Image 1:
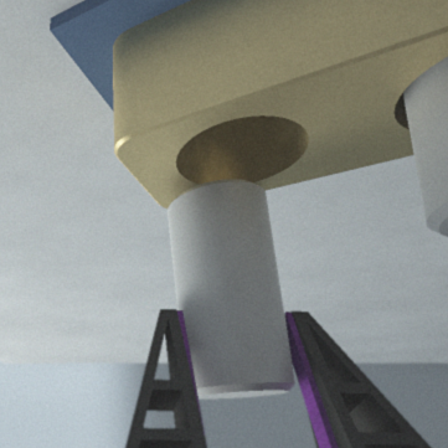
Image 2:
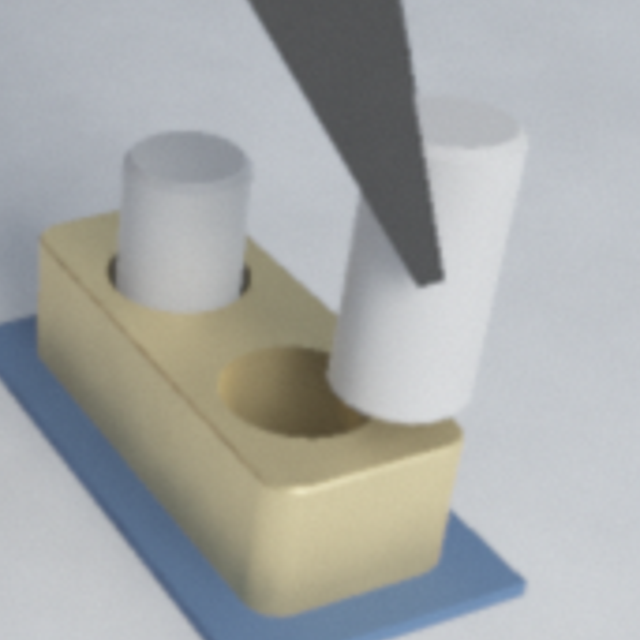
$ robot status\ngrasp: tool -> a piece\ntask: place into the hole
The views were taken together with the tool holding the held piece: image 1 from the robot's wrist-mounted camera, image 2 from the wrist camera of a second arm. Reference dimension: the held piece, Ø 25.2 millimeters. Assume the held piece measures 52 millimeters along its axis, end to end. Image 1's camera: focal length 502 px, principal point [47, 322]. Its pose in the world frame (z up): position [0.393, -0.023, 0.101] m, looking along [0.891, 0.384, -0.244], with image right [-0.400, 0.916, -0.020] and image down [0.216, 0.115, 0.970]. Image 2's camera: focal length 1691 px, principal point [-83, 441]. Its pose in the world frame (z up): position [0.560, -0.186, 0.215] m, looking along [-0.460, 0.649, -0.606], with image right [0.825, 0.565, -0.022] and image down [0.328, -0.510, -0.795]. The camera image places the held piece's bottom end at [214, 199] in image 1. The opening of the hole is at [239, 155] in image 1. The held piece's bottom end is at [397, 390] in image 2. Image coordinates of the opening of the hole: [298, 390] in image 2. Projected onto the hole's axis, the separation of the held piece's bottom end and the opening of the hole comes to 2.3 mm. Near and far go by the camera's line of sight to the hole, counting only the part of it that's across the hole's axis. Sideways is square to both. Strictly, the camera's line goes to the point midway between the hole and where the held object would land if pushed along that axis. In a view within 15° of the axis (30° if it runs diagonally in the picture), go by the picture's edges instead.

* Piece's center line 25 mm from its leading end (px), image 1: [226, 288]
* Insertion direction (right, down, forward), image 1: [0.02, -0.97, 0.24]
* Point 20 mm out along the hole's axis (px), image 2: [311, 298]
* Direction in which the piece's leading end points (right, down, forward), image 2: [-0.01, 0.83, 0.56]
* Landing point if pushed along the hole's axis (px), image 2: [395, 400]
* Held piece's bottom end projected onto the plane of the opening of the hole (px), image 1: [214, 191]
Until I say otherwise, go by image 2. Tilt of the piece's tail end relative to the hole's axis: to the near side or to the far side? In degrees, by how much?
4 degrees to the far side
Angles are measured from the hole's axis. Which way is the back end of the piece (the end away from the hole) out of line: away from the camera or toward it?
Away from the camera
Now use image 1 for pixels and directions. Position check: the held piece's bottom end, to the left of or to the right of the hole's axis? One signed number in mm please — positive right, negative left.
-7
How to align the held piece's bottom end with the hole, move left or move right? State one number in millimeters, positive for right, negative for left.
7
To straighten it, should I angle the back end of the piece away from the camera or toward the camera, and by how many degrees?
Toward the camera, 2 degrees
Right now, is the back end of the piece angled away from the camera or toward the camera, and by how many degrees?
Away from the camera, 2 degrees
